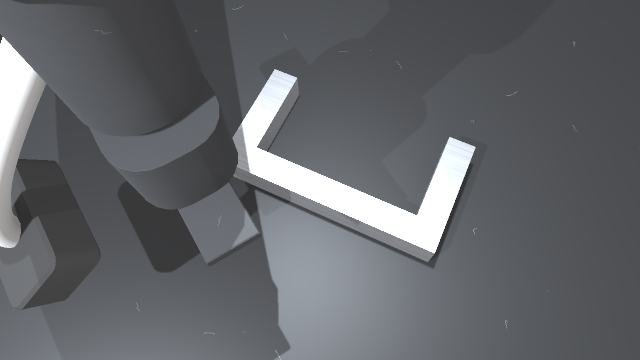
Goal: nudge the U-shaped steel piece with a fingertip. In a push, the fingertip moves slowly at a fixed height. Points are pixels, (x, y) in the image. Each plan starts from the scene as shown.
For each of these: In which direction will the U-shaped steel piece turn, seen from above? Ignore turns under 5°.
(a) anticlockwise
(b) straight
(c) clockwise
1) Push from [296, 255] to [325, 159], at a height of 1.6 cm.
c
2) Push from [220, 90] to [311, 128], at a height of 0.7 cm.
c
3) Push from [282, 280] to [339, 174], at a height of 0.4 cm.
b
